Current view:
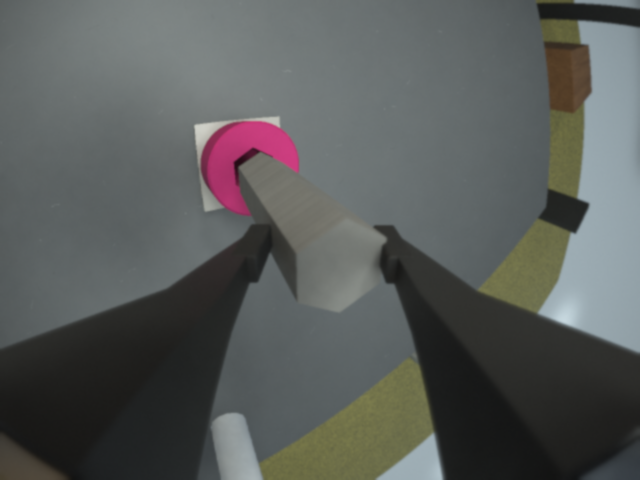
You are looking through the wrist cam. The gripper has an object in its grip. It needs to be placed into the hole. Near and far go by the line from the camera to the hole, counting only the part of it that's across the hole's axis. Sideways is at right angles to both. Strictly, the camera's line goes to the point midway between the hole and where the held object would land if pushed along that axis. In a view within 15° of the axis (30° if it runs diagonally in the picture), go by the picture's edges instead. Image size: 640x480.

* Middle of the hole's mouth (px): x=254, y=170
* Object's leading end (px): x=261, y=177
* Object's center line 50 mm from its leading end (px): x=288, y=207
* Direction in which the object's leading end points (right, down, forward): [-0.38, -0.43, 0.82]
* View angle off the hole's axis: 20 deg
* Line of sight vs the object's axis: 18 deg
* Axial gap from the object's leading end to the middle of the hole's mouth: 22.5 mm
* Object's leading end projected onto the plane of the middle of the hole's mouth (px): x=249, y=171
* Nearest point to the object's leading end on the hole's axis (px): x=266, y=176
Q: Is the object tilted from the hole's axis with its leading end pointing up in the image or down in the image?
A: Up
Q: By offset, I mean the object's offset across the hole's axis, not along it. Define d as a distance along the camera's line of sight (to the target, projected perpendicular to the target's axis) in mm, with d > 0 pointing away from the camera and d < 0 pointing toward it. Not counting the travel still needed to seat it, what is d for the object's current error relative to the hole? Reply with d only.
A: -2.5
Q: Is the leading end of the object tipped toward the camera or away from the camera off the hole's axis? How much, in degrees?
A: Away, 5 deg
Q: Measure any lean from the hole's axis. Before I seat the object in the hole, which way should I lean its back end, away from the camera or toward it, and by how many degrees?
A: Away from the camera, by 5 degrees.
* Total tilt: 8 deg
